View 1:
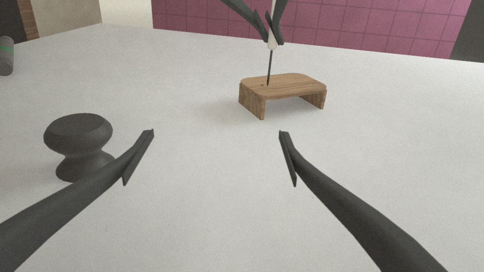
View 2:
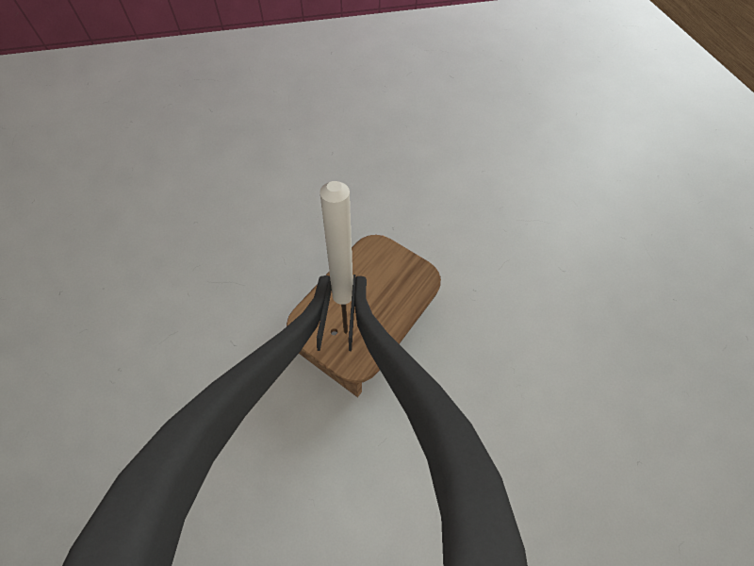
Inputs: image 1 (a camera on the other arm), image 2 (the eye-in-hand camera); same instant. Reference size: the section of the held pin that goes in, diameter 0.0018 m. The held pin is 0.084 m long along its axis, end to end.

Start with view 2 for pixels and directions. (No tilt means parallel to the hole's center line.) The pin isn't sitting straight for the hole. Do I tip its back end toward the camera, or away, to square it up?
Toward

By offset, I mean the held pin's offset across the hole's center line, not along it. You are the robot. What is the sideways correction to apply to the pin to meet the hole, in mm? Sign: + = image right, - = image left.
-4.9 mm

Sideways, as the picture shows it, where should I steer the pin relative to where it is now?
Further left

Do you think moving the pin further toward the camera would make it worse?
Yes

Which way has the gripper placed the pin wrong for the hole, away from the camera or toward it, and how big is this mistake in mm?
Toward the camera, 1.7 mm.
